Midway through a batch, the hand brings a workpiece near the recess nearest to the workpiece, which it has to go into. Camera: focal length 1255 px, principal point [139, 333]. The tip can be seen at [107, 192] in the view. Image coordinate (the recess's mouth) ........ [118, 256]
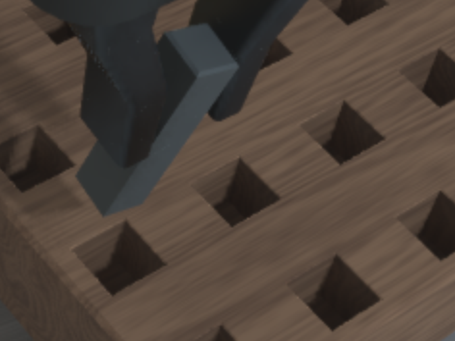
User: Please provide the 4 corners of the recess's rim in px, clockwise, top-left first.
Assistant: [71, 248], [125, 218], [166, 263], [112, 294]
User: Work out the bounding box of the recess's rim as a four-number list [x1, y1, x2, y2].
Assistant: [71, 218, 166, 294]
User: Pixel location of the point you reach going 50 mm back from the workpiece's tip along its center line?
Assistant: [189, 69]
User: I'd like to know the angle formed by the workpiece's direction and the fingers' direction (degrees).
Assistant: 16°
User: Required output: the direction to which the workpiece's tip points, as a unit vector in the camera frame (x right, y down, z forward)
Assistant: [-0.41, 0.51, 0.76]
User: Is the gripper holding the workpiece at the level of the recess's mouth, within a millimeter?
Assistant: no
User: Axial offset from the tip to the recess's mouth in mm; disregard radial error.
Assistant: 19.2 mm
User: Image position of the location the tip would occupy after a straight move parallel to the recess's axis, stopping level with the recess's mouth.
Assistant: [102, 235]
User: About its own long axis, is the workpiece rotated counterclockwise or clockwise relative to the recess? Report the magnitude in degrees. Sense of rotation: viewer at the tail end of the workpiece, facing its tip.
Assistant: clockwise, 1°
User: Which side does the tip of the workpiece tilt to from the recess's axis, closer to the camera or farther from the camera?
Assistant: closer
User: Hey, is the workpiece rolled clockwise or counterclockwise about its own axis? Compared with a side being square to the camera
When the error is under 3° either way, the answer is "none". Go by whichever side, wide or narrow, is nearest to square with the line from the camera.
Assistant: clockwise
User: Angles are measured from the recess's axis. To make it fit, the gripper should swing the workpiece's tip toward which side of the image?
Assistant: Right
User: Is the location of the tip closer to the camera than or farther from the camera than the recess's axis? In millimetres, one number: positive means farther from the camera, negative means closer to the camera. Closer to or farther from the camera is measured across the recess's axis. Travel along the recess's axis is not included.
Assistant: 6.6
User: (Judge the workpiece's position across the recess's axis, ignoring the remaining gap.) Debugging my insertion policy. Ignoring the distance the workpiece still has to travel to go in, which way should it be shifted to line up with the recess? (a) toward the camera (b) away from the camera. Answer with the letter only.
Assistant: a
